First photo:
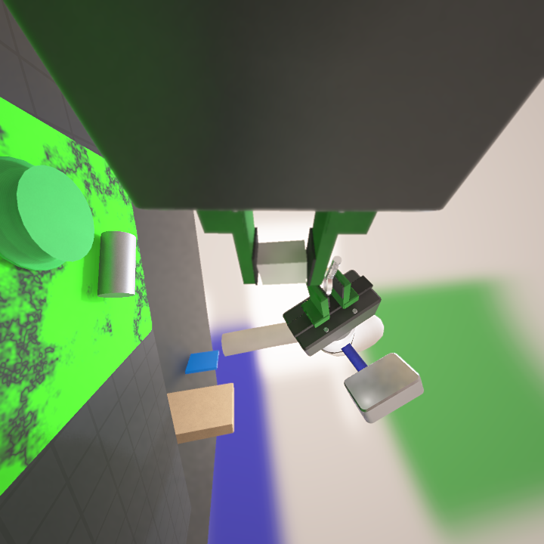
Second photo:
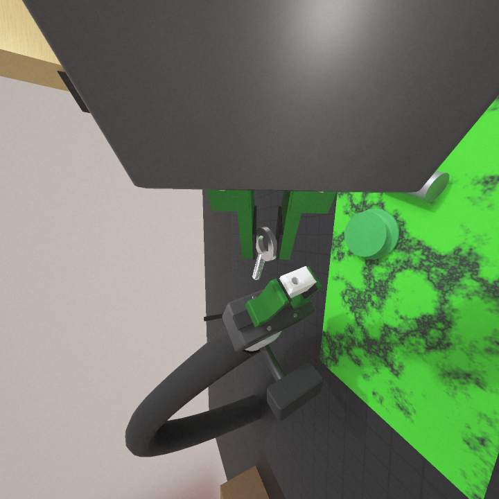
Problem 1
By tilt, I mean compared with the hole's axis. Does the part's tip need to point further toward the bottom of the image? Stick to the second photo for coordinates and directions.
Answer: No
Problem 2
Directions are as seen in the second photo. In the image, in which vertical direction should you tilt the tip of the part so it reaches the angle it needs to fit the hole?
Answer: Up
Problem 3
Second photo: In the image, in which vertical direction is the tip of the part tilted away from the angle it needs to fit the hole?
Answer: Down
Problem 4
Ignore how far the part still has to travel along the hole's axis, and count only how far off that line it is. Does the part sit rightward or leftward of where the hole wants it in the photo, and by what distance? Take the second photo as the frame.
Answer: Leftward, 33 mm
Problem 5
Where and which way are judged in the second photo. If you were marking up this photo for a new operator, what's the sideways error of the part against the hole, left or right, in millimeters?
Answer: Left, 33 mm
